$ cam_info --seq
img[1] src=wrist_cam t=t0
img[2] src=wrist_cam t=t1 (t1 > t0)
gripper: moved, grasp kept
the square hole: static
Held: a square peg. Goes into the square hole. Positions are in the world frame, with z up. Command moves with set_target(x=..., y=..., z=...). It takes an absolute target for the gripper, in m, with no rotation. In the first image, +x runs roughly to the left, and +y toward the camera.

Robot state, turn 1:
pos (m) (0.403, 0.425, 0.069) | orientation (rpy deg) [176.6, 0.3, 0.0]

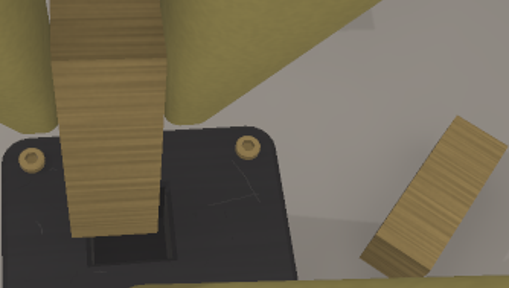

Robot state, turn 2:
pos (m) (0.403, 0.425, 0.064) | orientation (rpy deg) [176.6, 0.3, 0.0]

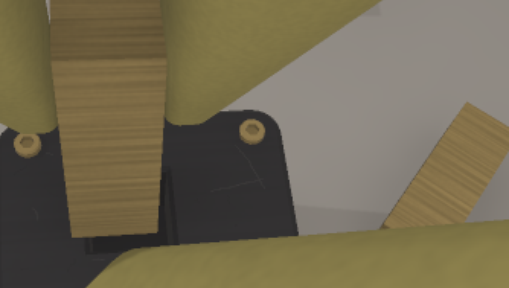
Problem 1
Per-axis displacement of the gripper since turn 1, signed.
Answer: (0.000, 0.000, -0.005)
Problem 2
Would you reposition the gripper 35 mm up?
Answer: set_target(x=0.403, y=0.425, z=0.099)
